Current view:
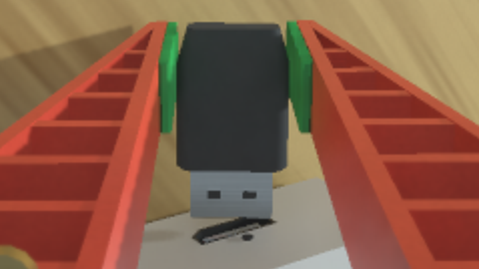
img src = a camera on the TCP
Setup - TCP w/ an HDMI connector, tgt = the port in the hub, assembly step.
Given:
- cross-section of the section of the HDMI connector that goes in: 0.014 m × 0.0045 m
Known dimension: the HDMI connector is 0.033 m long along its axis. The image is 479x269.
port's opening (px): (232, 228)
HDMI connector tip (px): (230, 213)
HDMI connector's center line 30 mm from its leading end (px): (233, 44)
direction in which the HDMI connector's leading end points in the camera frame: [0.00, 0.98, 0.19]
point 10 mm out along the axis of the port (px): (228, 174)
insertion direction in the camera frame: [0.06, 0.97, 0.22]
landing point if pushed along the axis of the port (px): (231, 227)

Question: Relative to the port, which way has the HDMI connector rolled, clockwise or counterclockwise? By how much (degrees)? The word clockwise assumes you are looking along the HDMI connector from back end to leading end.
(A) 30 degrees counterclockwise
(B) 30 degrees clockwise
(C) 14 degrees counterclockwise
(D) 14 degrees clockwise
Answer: B

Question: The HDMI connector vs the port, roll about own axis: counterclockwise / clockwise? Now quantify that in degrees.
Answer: clockwise, 30 degrees

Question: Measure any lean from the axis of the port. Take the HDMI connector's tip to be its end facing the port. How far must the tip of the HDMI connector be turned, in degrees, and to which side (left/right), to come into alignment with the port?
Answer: 4 degrees, right

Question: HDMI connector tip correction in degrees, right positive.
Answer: 4

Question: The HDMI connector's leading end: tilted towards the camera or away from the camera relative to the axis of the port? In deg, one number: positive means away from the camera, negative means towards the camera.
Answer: -2
